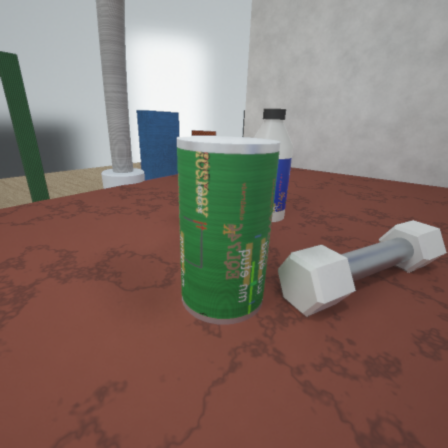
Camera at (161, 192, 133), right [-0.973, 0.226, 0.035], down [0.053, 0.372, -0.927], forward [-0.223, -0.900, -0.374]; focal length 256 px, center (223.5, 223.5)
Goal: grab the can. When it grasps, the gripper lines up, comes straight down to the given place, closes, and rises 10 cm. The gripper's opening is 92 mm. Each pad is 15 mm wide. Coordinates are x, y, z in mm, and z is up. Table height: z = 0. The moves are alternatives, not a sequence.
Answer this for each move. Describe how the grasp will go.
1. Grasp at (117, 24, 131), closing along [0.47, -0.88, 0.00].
The fingers miss it, and close on air.
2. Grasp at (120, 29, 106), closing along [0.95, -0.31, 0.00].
It's held firmly, and lifts cleanly.
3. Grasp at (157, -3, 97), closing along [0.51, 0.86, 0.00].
The fingers miss it, and close on air.
